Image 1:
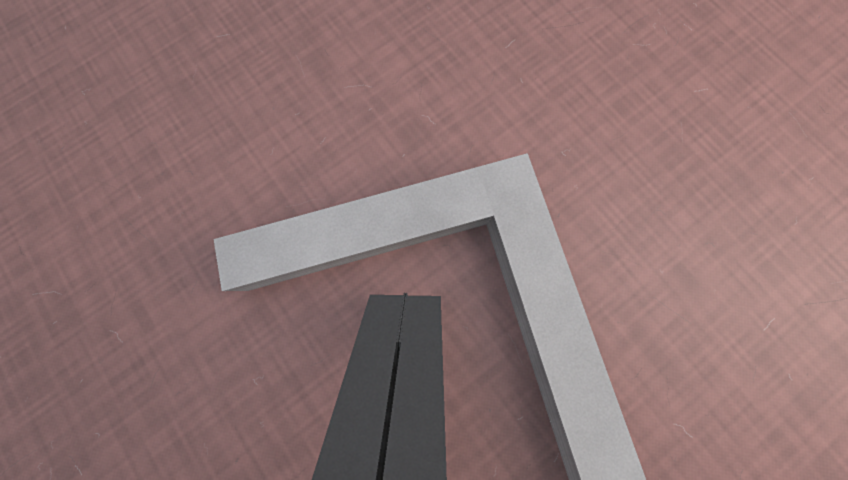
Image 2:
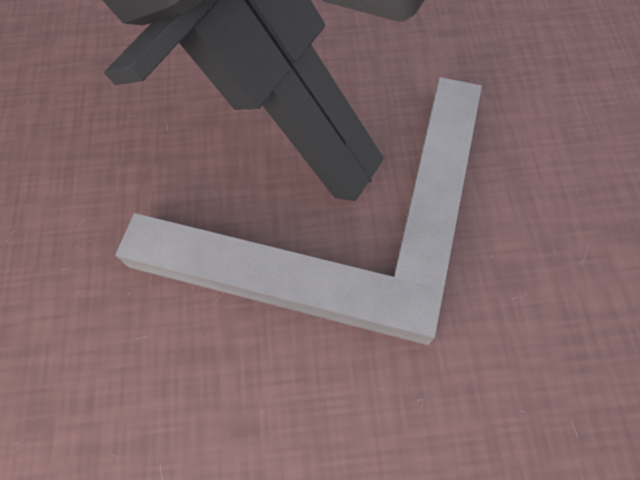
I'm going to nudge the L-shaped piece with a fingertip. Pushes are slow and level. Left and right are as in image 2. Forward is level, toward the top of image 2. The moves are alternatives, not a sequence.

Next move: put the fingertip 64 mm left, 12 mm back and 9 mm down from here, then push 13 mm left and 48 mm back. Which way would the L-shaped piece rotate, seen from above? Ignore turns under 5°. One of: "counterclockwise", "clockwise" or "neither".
counterclockwise

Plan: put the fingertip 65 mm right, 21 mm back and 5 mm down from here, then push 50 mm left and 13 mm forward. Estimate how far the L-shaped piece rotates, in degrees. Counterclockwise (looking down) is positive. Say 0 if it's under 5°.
10

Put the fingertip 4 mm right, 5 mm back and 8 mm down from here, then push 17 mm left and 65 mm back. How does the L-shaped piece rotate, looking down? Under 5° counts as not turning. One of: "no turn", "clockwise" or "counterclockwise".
no turn

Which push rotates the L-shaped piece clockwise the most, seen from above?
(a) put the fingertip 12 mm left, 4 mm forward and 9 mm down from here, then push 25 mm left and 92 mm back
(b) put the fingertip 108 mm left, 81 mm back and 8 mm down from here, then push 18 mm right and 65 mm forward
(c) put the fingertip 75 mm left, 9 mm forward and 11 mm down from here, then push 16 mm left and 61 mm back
(b)

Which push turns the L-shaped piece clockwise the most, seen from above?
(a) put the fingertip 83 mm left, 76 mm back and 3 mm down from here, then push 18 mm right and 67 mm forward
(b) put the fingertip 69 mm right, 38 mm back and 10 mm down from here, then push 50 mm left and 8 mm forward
(a)
